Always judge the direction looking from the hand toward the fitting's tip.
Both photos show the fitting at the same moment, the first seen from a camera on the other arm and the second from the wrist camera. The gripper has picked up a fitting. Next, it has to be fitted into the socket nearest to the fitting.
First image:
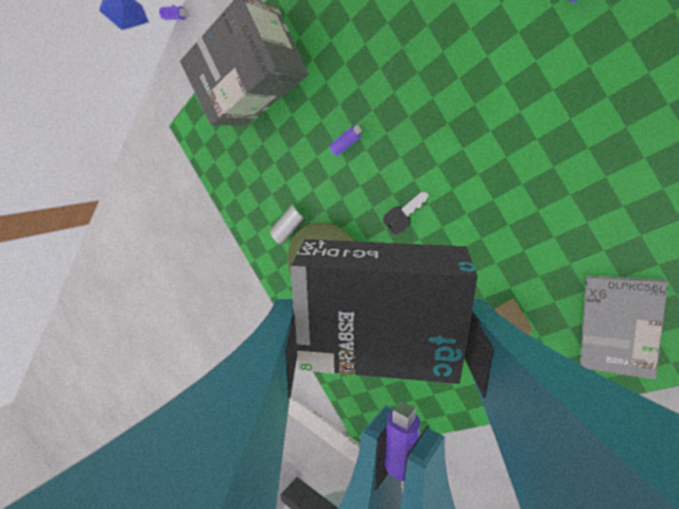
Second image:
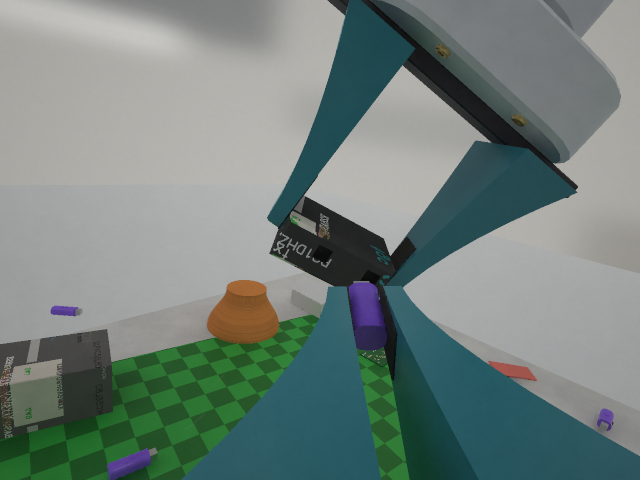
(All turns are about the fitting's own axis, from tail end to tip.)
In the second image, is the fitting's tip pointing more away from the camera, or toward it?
Away
